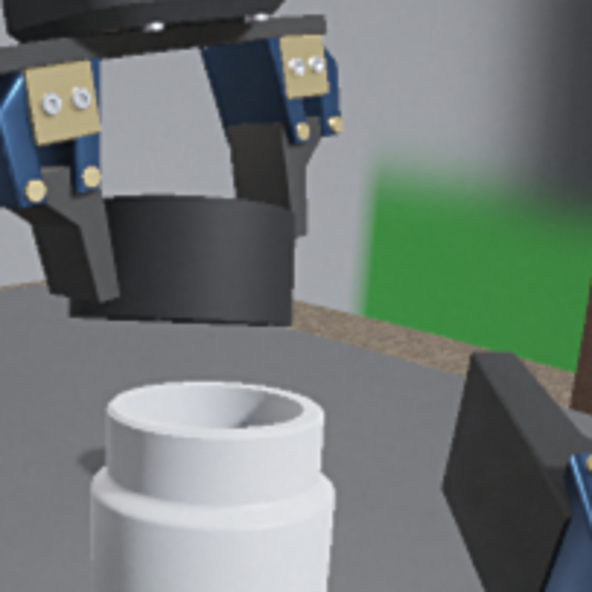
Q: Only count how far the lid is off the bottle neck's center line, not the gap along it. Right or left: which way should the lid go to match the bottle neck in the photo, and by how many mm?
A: Right, 9.7 mm
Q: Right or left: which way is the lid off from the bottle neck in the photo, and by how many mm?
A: Left, 9.7 mm
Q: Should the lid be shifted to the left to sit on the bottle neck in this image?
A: No
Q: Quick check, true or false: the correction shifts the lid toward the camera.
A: True
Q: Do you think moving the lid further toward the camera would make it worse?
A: No
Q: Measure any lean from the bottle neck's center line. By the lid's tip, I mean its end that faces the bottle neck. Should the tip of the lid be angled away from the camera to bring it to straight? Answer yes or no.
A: yes
